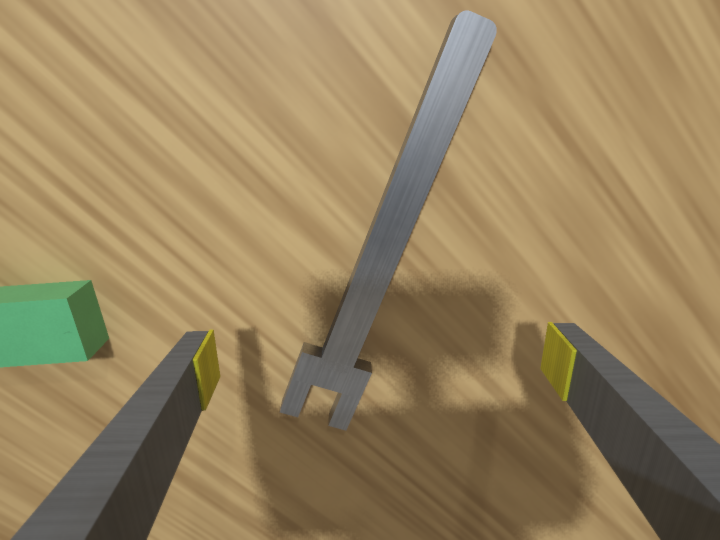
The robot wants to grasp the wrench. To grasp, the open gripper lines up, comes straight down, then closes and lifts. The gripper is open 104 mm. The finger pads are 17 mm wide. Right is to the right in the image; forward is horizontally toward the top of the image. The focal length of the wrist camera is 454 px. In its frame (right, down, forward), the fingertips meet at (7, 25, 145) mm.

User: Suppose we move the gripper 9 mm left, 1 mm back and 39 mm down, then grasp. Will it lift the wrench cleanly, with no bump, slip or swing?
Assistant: Yes.

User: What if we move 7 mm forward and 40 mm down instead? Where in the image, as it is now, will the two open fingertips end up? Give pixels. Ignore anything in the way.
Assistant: (241, 282) and (505, 276)

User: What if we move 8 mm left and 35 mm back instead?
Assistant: (205, 441) and (505, 432)

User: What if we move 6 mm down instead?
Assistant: (222, 343) and (536, 335)
